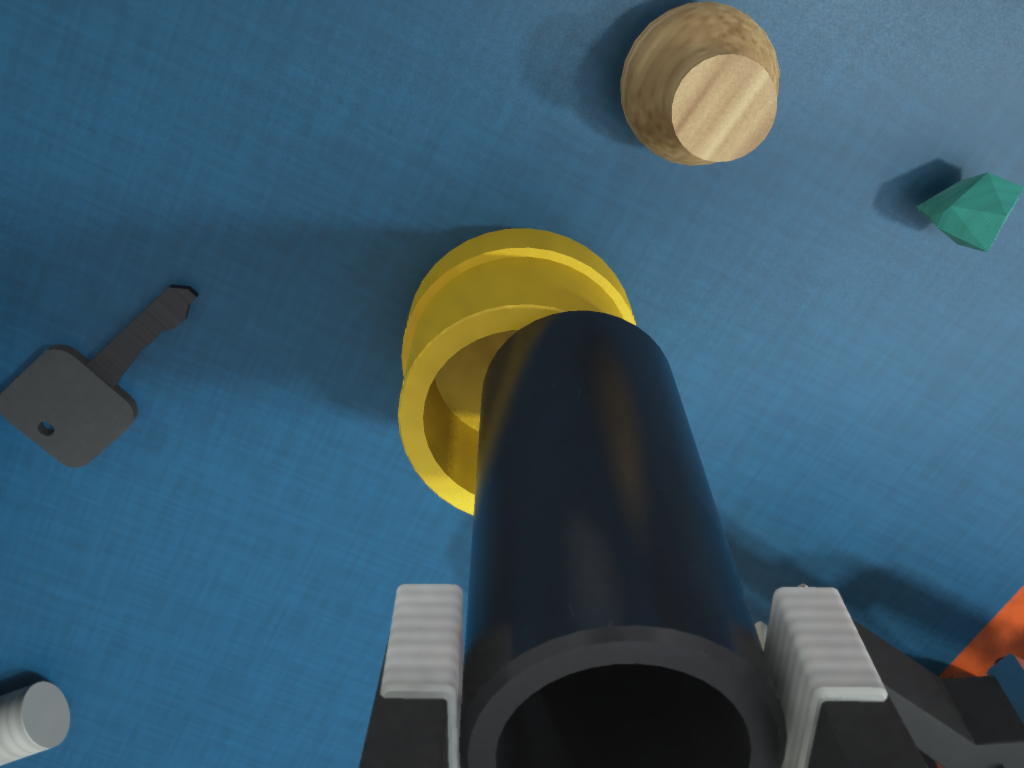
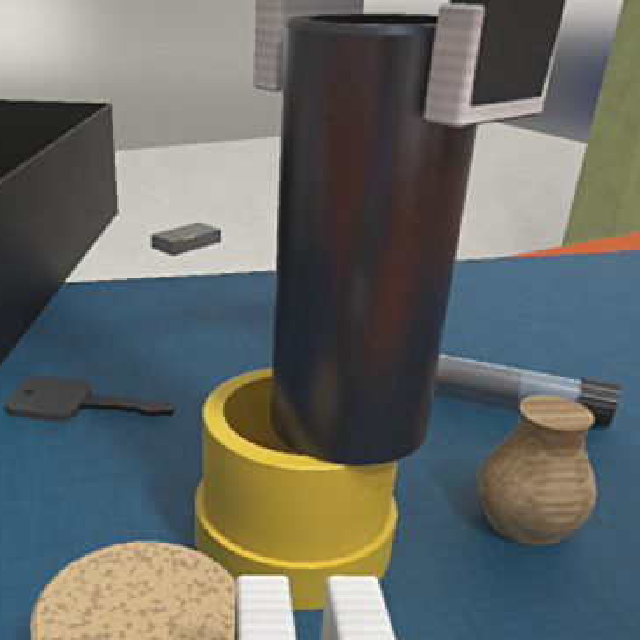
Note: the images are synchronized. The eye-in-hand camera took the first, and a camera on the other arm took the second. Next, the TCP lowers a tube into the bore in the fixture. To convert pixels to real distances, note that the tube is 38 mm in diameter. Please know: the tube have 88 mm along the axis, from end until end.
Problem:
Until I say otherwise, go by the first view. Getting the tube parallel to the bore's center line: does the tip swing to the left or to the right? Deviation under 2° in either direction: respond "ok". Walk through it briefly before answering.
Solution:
Tip at [578, 399]
50 mm back along its center line: [597, 557]
If it were straight, that would be at [600, 553]
The difference has a component of 2.9 px to the left
At about 6.69 px/mm, that's 2.9 / 6.69 = 0.4 mm
Its tail end leans asin(0.4 / 50) = 0° that way
Final answer: ok

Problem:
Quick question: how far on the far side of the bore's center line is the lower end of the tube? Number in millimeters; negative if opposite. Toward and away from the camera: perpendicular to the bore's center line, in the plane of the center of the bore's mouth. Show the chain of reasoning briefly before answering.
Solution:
The first view: tip at [578, 399], bore at [523, 421]
The second view: tip at [347, 421], bore at [302, 411]
Let g be the gap along the axis, d the offset away from the first view's camera, and s the offset to the right in the first view
s ≈ 11.2 mm
In the first view it looks -4.0 mm out along the axis: 0.48 g + 0.88 d - 0.05 s = -4.0
In the second view it looks -1.6 mm out along the axis: 0.86 g - 0.39 d - 0.32 s = -1.6
Solving: g = 0.4 mm, d = -4.1 mm
Final answer: -4.1

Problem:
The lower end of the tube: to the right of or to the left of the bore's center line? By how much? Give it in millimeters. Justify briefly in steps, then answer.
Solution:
Tip at [578, 399], bore at [523, 421]
Gap along the axis ≈ 0.4 mm
Pushed straight in, it lands at [578, 398]
Its miss has a component of 56.6 px to the right
Scale that way ≈ 5.05 px/mm
Offset = 56.6 / 5.05 = 11.2 mm
Final answer: right, 11.2 mm

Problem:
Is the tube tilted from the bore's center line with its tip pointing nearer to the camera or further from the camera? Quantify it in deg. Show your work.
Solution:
If it were straight, the tube would be seen about 28° from end-on
It's seen about 28° from end-on
Its tail end leans 28 - 28 = 0°
Final answer: 0°
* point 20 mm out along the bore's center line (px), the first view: [525, 475]
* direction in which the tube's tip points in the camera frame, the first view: [0.00, -0.46, 0.89]
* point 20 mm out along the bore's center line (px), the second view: [307, 339]
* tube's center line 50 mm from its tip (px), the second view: [367, 219]
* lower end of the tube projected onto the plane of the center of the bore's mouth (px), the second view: [347, 423]
